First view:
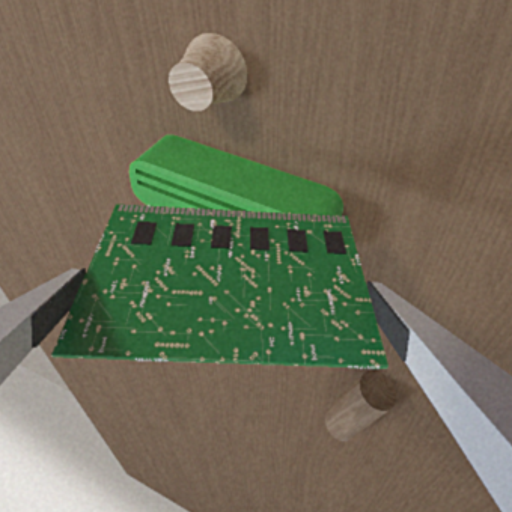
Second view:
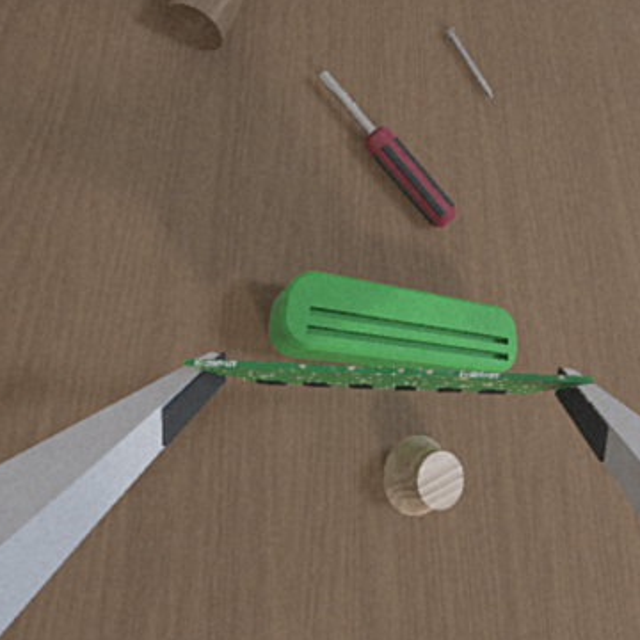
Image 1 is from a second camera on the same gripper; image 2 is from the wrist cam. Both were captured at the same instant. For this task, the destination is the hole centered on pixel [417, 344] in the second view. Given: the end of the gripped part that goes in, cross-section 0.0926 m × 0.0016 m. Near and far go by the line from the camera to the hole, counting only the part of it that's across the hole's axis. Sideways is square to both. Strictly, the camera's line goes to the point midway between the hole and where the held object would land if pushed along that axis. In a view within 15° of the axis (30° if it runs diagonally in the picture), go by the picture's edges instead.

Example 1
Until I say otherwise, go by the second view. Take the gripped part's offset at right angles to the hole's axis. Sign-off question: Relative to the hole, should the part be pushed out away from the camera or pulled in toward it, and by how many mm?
Out away from the camera, 23 mm
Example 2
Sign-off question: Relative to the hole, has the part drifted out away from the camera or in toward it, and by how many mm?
In toward the camera, 23 mm
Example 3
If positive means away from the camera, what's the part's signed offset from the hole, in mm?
-23 mm
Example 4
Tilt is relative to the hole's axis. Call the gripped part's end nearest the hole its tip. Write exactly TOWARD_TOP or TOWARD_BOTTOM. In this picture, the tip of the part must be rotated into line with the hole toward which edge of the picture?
TOWARD_TOP
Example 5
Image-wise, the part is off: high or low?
Low
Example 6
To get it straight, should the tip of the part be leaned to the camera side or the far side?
Lean it 23° to the camera side.
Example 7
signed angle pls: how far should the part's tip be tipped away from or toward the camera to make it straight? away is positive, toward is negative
-23°
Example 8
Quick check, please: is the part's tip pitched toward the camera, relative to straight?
No
